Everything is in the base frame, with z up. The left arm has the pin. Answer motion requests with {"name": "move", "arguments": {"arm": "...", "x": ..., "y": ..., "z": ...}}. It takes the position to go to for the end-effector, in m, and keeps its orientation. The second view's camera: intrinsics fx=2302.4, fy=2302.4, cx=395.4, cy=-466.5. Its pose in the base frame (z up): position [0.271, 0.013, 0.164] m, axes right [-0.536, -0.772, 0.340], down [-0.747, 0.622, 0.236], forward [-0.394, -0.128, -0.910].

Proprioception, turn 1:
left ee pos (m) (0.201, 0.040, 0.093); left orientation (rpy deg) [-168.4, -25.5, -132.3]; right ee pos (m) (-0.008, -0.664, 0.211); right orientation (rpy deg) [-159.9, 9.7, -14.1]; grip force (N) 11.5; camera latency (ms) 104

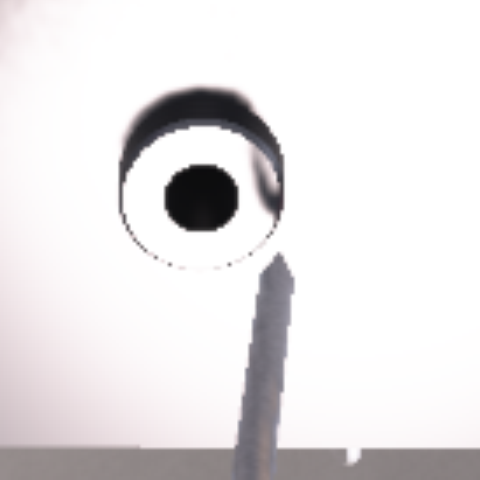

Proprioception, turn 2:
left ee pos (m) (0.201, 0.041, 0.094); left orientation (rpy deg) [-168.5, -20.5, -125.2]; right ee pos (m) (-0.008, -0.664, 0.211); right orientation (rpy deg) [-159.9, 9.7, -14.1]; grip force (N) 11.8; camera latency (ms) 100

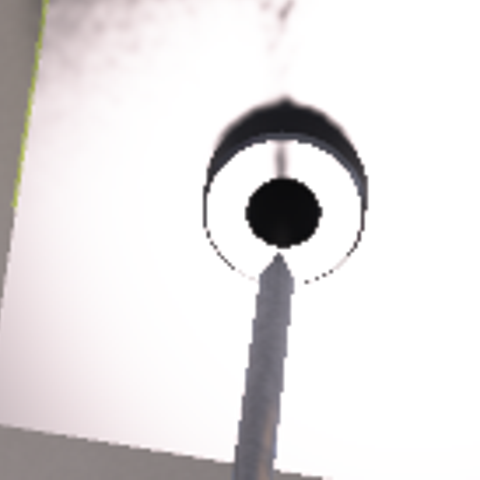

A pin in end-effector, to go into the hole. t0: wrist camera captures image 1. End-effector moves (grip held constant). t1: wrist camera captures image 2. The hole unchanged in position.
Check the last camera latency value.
100 ms
